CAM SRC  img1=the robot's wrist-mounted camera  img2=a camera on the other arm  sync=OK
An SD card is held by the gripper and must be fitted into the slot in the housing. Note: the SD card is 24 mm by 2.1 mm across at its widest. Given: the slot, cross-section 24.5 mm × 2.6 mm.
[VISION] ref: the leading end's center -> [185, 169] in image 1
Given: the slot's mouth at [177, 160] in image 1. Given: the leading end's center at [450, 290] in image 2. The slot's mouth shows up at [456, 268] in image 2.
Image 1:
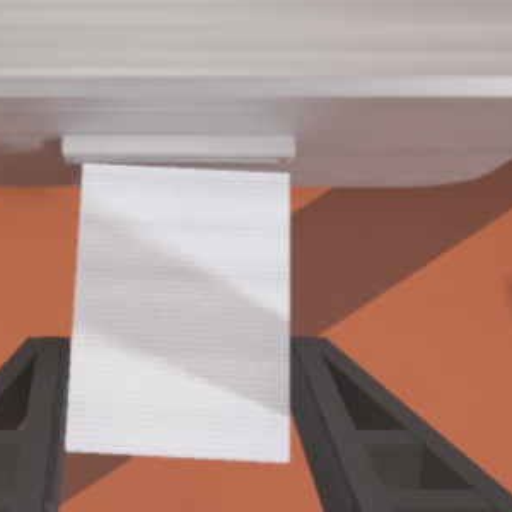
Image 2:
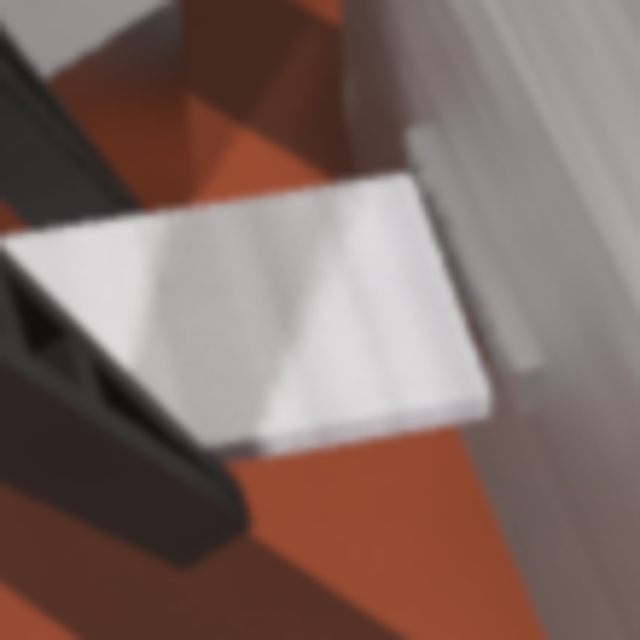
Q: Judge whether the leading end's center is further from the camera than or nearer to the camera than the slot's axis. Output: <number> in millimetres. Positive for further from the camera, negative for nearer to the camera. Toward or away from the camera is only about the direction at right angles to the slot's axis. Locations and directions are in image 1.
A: 1.2

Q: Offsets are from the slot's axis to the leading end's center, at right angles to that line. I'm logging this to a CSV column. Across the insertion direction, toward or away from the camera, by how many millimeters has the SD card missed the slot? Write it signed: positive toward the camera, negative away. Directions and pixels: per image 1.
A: -1.2

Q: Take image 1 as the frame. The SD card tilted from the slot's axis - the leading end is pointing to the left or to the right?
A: right

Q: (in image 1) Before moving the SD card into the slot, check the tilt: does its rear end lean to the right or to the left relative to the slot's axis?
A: left

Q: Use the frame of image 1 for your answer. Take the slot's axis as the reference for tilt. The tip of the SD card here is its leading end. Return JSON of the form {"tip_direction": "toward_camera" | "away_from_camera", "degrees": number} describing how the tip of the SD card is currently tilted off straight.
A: {"tip_direction": "away_from_camera", "degrees": 2.1}
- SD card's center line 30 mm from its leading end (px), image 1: [177, 437]
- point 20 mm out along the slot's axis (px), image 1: [180, 336]
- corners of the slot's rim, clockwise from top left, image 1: [72, 158], [284, 158], [280, 163], [73, 163]
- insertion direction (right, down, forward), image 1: [0.00, -0.96, 0.27]
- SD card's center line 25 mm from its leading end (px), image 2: [113, 347]
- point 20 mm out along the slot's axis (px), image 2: [192, 329]
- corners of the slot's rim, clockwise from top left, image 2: [408, 149], [507, 370], [507, 395], [409, 173]
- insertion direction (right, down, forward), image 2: [0.94, -0.21, 0.26]
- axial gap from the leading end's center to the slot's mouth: 0.8 mm
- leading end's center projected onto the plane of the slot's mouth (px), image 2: [460, 288]
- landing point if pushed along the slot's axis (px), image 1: [185, 163]

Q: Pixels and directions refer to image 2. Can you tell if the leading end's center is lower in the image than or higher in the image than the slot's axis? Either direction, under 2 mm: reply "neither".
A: neither

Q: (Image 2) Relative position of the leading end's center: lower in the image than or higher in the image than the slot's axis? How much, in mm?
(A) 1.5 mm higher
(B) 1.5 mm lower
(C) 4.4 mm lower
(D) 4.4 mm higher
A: B

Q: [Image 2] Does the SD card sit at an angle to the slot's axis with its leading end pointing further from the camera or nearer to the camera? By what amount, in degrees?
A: nearer, 0.6 deg
